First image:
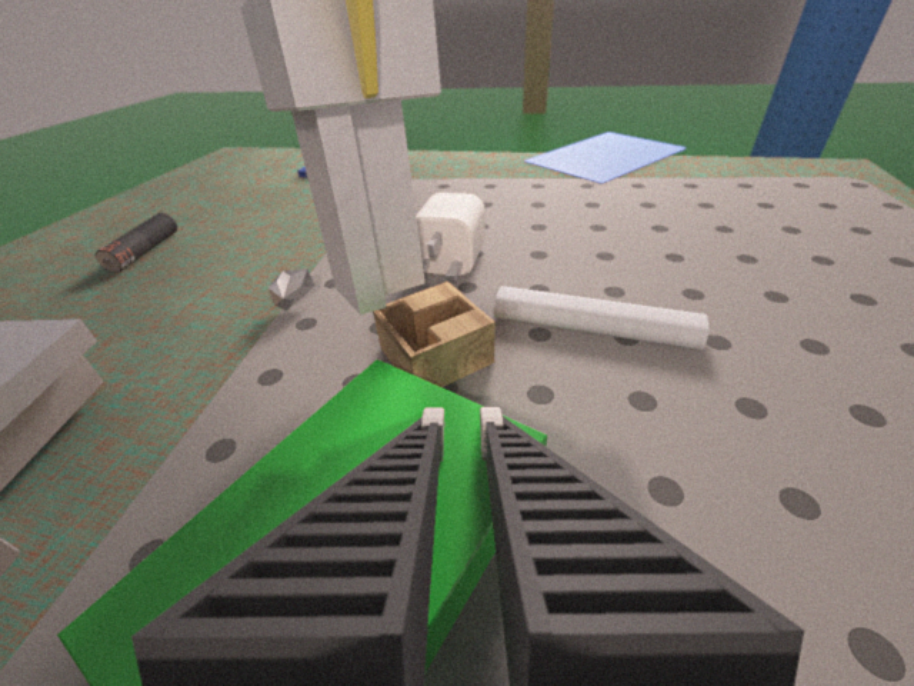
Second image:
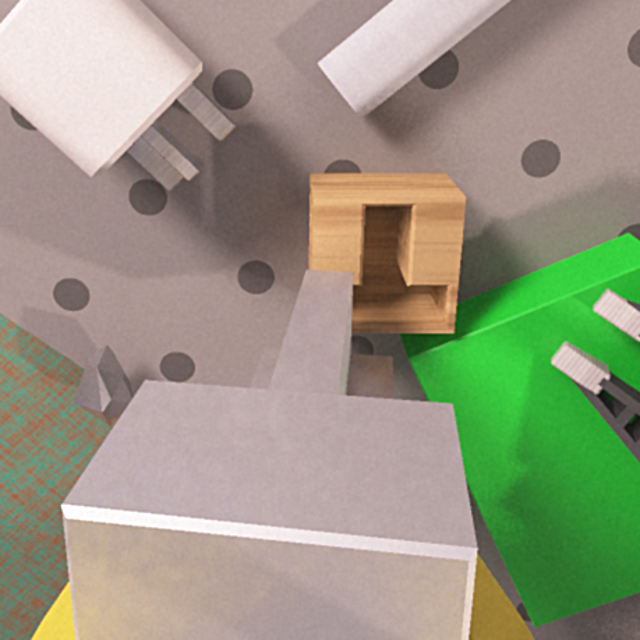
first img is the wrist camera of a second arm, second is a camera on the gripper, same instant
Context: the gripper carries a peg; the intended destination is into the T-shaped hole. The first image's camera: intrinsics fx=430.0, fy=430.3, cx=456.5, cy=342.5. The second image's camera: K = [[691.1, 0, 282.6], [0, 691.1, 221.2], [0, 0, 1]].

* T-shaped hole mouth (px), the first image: (431, 315)
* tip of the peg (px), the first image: (384, 289)
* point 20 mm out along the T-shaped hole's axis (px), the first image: (427, 279)
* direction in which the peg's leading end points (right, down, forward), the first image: [0.08, 0.85, 0.51]
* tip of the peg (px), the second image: (328, 331)
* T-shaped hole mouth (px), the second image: (386, 267)
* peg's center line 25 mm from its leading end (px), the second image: (320, 374)
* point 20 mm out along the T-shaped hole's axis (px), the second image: (396, 297)
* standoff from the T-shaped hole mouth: 11.0 mm
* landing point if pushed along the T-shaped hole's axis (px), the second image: (326, 314)
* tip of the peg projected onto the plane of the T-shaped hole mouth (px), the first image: (387, 308)
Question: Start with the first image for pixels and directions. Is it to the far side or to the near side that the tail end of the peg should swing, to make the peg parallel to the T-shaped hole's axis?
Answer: near side
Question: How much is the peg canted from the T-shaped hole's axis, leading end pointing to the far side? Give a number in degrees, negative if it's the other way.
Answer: -9
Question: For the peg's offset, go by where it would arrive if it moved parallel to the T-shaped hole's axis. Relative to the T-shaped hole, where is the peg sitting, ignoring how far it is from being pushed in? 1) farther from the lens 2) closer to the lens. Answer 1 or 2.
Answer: 1
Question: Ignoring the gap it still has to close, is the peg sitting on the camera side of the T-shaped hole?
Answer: No
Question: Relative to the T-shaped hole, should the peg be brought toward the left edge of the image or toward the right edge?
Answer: It should be brought toward the right edge.
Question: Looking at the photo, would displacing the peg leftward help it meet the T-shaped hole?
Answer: No
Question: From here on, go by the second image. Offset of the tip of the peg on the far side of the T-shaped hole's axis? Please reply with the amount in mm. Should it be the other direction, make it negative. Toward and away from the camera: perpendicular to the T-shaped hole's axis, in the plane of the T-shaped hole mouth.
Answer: 10.4
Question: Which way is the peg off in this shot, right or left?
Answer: It's off to the left.
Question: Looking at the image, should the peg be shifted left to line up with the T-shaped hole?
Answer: No
